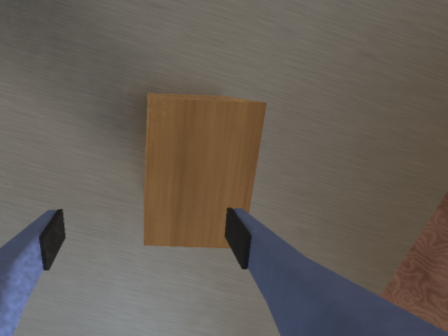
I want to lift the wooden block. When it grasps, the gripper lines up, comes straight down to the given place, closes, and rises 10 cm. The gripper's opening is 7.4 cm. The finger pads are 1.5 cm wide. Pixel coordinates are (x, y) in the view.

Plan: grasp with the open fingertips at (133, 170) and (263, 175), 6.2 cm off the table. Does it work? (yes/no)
yes
